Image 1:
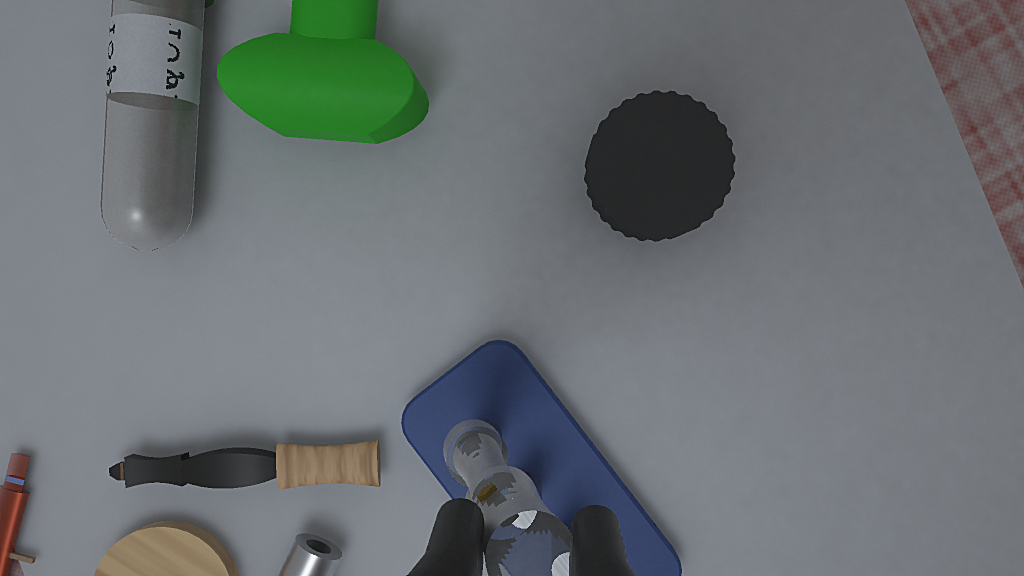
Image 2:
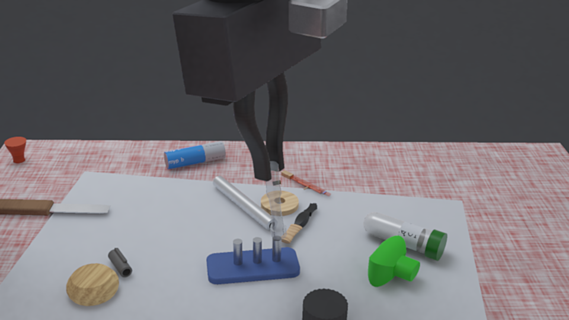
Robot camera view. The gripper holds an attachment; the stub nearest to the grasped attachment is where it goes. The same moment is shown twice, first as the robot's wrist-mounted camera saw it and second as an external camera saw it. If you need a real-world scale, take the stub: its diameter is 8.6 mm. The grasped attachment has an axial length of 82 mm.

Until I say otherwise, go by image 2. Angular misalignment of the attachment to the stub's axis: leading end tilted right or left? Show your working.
Leading end at (279, 234)
50 mm back along its center line: (274, 194)
If it were straight, that would be at (279, 188)
The difference has a component of 5.7 px left
At about 1.14 px/mm, that's 5.7 / 1.14 = 5.0 mm
Its back end leans asin(5.0 / 50) = 6° that way, so its leading end points right
Answer: Right
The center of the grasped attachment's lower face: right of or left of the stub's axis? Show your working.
Leading end at (279, 234), stub at (276, 238)
Gap along the axis ≈ 3.8 mm
Pushed straight on, it lands at (278, 238)
Its miss has a component of 2.1 px right
Scale that way ≈ 1.09 px/mm
Offset = 2.1 / 1.09 = 1.9 mm
Answer: Right
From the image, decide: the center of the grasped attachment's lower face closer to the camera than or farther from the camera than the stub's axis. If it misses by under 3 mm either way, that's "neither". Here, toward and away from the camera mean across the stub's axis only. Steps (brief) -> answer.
Leading end at (279, 234), stub at (276, 238)
Gap along the axis ≈ 3.8 mm
Pushed straight on, it lands at (278, 238)
Its miss has a component of 0.2 px farther from the camera
Scale that way ≈ 0.64 px/mm
Offset = 0.2 / 0.64 = 0.3 mm
Answer: neither
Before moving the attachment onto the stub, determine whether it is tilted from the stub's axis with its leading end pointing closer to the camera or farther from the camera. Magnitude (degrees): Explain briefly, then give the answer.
Leading end at (279, 234)
50 mm back along its center line: (274, 194)
If it were straight, that would be at (279, 188)
The difference has a component of 5.0 px closer to the camera
At about 0.61 px/mm, that's 5.0 / 0.61 = 8.2 mm
Its back end leans asin(8.2 / 50) = 9° that way, so its leading end points farther from the camera
Answer: Farther, 9 degrees
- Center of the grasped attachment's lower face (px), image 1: (472, 448)
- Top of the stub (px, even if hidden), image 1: (479, 452)
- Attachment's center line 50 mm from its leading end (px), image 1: (501, 501)
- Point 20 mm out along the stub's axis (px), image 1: (471, 469)
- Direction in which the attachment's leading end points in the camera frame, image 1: [-0.15, -0.01, 0.99]
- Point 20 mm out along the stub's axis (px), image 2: (277, 220)
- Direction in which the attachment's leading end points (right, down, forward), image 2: [0.08, 0.77, 0.63]
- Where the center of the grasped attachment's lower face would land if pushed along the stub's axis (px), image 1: (474, 445)
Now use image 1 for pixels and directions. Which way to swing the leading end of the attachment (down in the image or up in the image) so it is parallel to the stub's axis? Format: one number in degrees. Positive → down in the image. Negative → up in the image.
+1
